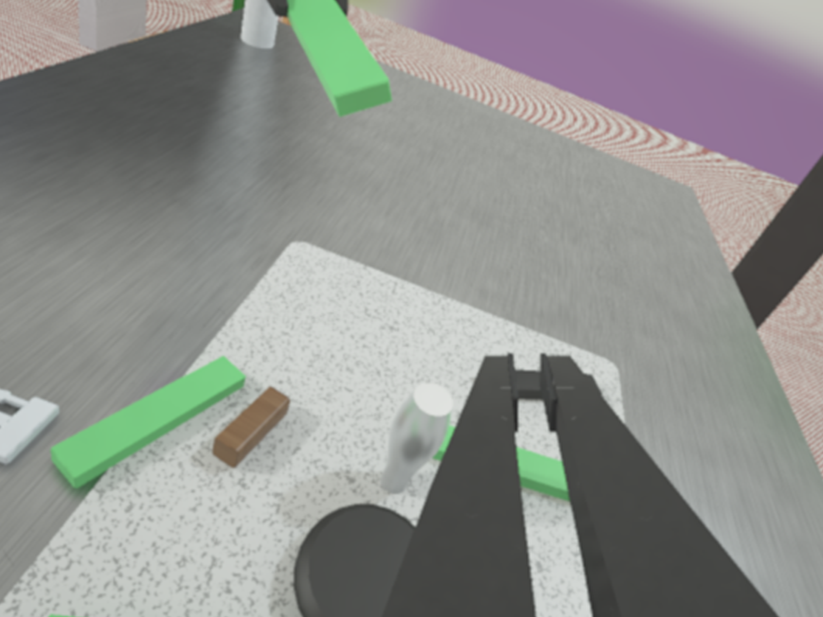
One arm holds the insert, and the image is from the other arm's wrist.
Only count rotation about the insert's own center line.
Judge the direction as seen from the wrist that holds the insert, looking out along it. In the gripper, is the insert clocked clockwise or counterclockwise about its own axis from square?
Clockwise
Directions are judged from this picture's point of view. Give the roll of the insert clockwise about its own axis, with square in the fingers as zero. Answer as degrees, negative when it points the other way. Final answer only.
-17
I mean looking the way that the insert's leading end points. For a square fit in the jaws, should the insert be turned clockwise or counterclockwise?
Counterclockwise
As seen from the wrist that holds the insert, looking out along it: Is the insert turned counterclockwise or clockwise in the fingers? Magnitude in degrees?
17° clockwise
